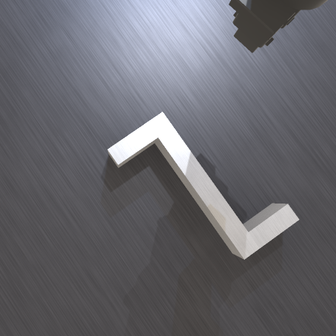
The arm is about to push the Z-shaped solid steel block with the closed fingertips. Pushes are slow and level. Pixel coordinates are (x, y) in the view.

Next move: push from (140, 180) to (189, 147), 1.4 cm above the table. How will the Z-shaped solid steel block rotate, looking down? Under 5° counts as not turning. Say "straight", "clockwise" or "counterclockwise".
clockwise
